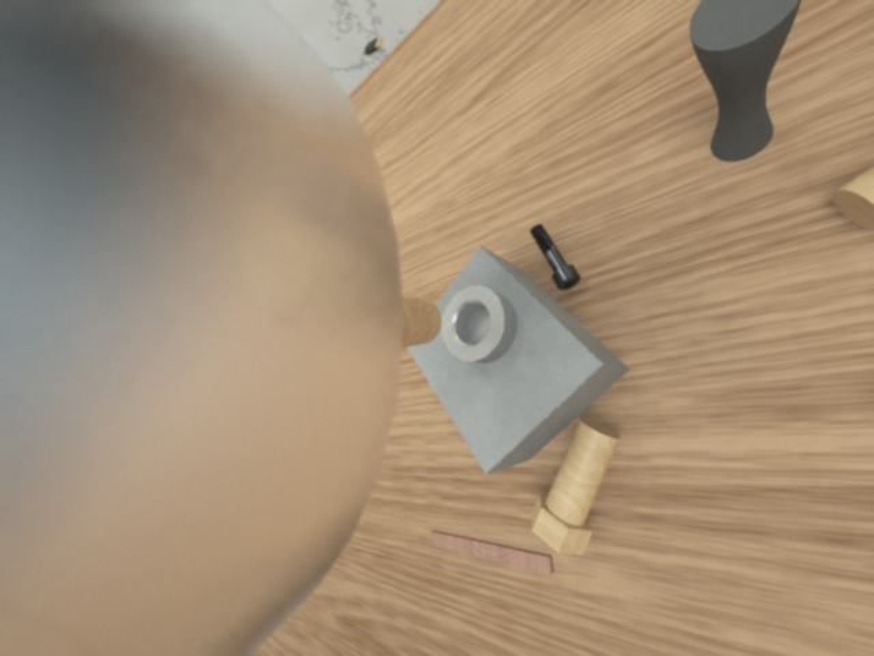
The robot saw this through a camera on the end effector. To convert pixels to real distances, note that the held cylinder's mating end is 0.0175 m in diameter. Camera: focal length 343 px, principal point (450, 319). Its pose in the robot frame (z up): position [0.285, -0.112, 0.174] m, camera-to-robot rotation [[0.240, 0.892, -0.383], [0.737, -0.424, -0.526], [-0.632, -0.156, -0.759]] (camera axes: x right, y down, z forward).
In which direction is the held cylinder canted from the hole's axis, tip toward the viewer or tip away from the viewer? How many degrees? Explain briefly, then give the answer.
If it were straight, the held cylinder would be seen about 46° from end-on
It's seen about 25° from end-on
Its back end leans 46 - 25 = 21° toward the viewer, so its tip points away from the viewer
Answer: away, 21°

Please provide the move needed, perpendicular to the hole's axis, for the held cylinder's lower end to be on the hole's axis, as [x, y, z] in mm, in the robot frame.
[-3.8, 1.4, 0.0]

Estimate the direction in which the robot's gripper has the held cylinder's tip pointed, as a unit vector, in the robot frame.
[-0.28, -0.24, -0.93]

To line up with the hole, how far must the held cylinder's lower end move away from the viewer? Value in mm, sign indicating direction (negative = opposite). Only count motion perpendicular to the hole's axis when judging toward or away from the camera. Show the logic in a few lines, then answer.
Tip at (419, 321), hole at (470, 323)
Gap along the axis ≈ 31.9 mm
Pushed straight in, it lands at (470, 332)
Its miss has a component of 2.0 px toward the viewer
Scale that way ≈ 1.8 px/mm
Offset = 2.0 / 1.8 = 1.1 mm
Answer: +1.1

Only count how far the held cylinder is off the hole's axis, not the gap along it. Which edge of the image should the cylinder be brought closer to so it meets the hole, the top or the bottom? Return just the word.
top

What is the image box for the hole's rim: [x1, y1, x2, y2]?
[453, 302, 488, 344]

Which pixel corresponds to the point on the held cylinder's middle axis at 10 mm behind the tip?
(407, 321)

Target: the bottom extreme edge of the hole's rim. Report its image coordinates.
(465, 343)

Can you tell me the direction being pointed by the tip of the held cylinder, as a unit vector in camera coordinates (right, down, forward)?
[0.35, 0.00, 0.94]

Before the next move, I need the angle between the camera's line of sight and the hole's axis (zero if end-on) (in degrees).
37°

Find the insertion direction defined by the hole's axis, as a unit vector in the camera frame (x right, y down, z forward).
[0.63, 0.16, 0.76]

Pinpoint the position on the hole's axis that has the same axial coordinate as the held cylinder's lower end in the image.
(420, 310)

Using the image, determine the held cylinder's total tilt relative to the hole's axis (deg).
21°
